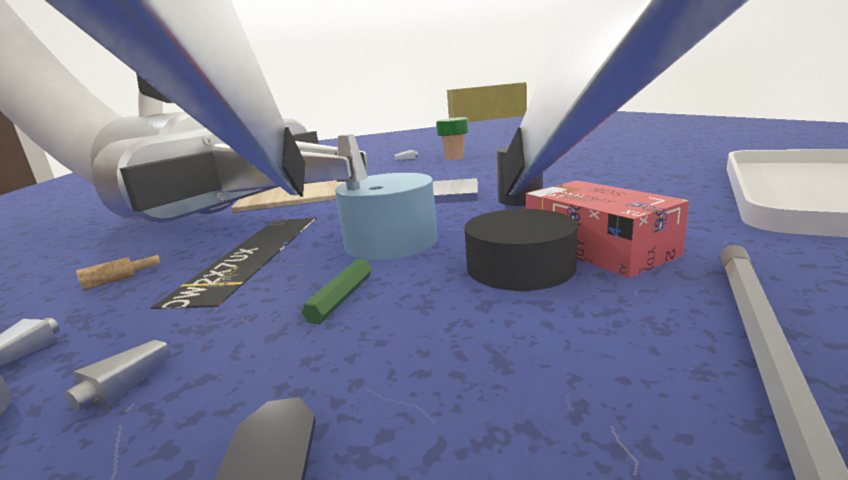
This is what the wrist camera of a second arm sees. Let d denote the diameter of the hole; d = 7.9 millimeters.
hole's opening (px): (375, 188)
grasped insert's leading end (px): (353, 189)
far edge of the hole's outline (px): (375, 186)
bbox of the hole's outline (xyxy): [368, 186, 383, 189]
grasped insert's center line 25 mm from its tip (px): (346, 139)
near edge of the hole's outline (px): (376, 189)
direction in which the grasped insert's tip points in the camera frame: [0.09, 0.94, 0.33]
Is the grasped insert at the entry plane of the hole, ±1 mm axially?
yes
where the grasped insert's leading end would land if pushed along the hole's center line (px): (353, 189)
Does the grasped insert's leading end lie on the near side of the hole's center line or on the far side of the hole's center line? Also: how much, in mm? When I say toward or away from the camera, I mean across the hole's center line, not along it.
Can't tell exactly from this view: somewhere between 4.0 mm to the near side and 7.0 mm to the far side. A closer look or another angle would help.
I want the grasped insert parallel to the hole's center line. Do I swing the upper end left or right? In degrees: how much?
0 degrees
